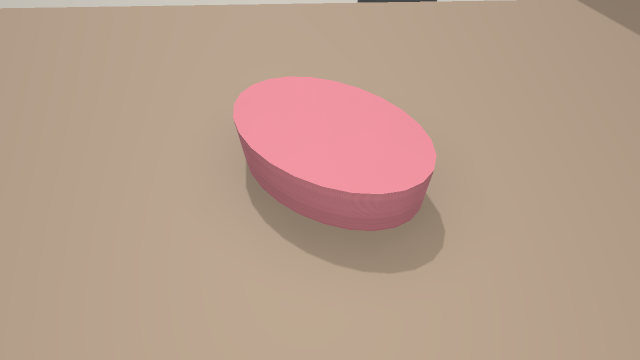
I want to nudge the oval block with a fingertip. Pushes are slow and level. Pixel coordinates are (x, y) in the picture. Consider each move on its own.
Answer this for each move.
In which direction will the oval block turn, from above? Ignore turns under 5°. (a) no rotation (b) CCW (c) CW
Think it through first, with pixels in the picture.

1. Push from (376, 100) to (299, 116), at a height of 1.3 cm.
Center of mass: (329, 150)
Looking along the push, its line passes 3.0 cm right of the center of mass.
Pushing on the right turns it counterclockwise.
Answer: b

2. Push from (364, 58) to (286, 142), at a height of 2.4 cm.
Center of mass: (329, 150)
Looking along the push, its line passes 1.6 cm right of the center of mass.
Pushing on the right turns it counterclockwise.
Answer: b

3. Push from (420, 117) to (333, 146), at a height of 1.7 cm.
Center of mass: (329, 150)
Looking along the push, its line passes 0.1 cm right of the center of mass.
That leaves almost no lever to turn it.
Answer: a

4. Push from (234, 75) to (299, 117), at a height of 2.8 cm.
Center of mass: (329, 150)
Looking along the push, its line passes 0.1 cm right of the center of mass.
That leaves almost no lever to turn it.
Answer: a

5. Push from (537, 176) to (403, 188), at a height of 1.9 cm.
Center of mass: (329, 150)
Looking along the push, its line passes 2.7 cm left of the center of mass.
Pushing on the left turns it clockwise.
Answer: c

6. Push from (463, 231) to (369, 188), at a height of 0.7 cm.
Center of mass: (329, 150)
Looking along the push, its line passes 0.4 cm left of the center of mass.
That leaves almost no lever to turn it.
Answer: a
